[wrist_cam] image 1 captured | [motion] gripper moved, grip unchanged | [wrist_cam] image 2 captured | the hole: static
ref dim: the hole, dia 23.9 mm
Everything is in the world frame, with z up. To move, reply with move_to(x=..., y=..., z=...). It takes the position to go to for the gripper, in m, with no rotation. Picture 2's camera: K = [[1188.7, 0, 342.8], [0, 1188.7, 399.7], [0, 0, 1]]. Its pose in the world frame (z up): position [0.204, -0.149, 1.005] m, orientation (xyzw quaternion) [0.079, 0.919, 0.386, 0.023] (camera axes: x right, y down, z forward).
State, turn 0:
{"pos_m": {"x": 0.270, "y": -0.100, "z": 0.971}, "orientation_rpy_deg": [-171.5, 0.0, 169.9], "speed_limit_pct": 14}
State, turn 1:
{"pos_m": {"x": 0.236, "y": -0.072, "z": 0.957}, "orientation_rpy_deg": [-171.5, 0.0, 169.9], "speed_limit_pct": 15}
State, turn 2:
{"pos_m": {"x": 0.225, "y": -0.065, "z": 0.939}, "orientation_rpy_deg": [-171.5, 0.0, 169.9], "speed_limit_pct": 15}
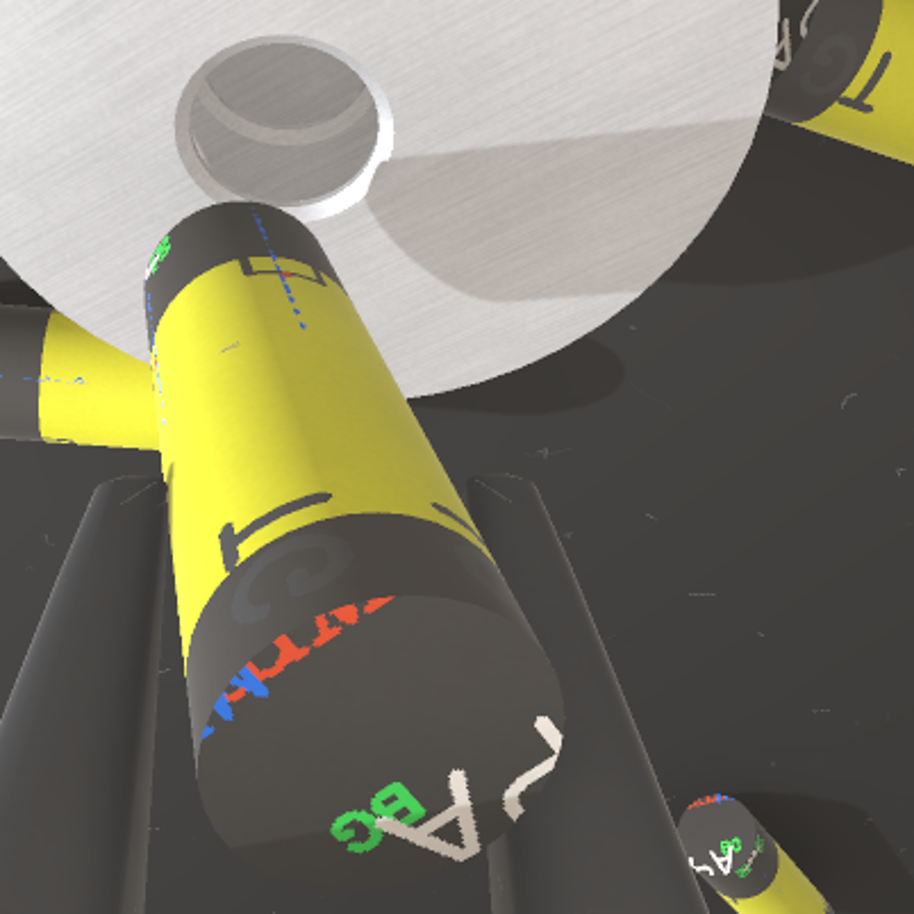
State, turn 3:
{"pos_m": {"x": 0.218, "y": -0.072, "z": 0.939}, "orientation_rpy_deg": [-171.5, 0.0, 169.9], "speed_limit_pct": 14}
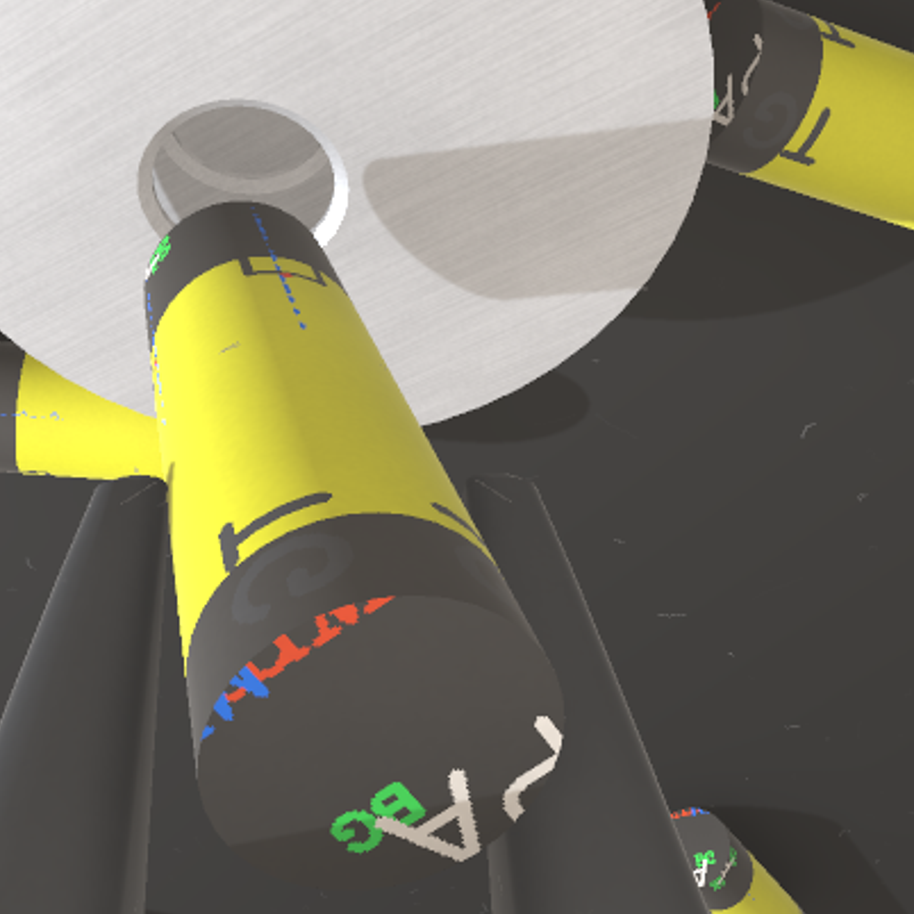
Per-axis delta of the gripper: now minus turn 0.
{"x": -0.052, "y": 0.028, "z": -0.032}
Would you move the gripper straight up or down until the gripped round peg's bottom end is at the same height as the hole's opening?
move_to(x=0.218, y=-0.072, z=0.925)
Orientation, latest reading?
[-171.5, 0.0, 169.9]
